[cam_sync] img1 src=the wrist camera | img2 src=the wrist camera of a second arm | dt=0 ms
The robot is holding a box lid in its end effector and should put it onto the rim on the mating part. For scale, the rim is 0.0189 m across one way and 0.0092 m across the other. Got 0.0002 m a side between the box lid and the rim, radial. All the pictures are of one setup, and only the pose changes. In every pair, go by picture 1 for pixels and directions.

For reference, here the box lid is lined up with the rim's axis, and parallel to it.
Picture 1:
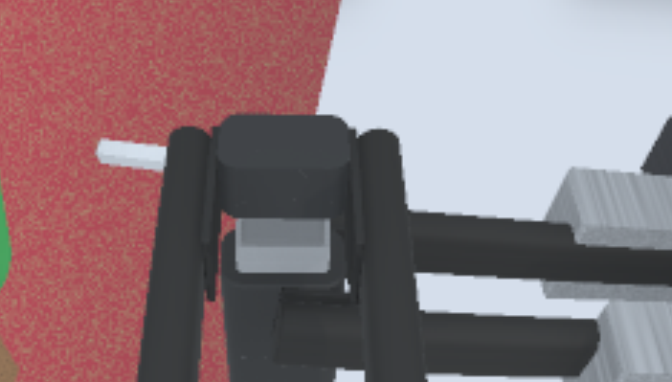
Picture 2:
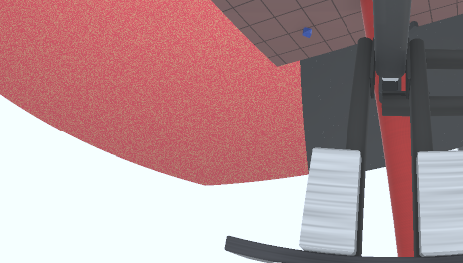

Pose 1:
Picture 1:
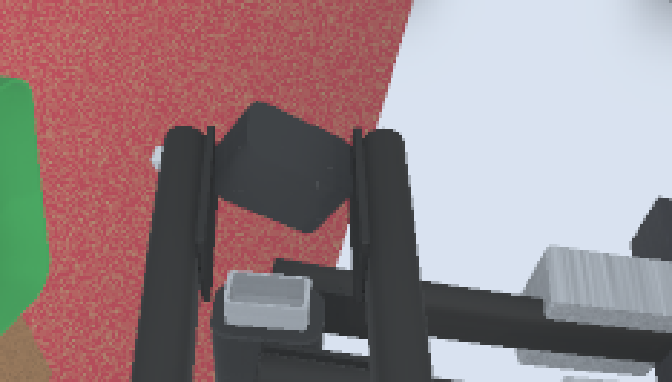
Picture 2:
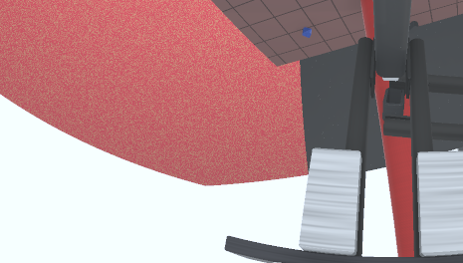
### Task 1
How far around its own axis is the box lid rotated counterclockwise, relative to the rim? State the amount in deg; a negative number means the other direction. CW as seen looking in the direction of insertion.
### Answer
5
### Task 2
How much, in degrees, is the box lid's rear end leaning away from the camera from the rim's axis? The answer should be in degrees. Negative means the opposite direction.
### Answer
-3
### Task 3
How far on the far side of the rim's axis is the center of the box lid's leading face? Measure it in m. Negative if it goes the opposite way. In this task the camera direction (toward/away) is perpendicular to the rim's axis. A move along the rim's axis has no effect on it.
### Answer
-0.0029
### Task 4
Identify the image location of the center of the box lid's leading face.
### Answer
x=264, y=189
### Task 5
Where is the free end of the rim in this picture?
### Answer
x=267, y=289
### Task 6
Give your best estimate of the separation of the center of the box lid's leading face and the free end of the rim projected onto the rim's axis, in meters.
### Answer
0.0353

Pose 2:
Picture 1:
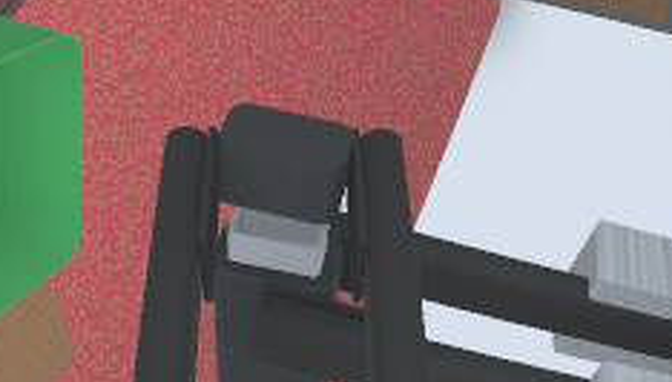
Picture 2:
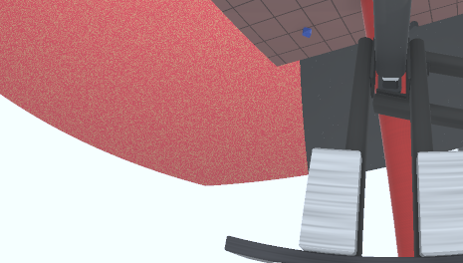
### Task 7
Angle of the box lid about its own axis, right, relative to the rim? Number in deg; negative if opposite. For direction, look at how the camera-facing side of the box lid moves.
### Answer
0
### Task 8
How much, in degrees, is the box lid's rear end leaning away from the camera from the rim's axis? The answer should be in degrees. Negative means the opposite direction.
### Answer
5
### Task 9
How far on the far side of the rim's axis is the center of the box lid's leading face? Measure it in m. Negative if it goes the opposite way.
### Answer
0.0000
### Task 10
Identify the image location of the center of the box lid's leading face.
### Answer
x=280, y=192
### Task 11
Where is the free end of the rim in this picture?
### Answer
x=278, y=224
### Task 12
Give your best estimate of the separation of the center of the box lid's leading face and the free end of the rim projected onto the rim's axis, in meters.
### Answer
0.0091
